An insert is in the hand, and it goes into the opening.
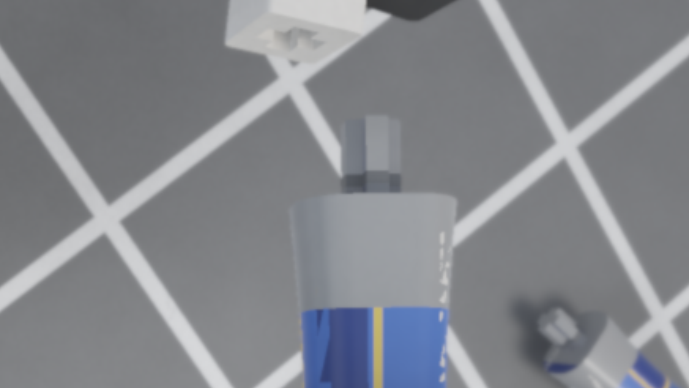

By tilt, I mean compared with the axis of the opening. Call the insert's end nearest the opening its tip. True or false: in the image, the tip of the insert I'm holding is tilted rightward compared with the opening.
False
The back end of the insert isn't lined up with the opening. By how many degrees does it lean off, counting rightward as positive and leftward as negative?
+7°
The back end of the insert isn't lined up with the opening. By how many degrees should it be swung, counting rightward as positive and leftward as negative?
-7°
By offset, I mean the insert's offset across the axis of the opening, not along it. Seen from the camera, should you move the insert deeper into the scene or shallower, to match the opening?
Shallower
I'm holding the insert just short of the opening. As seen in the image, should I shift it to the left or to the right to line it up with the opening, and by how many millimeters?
To the left, 8 mm
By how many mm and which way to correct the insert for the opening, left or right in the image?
8 mm left
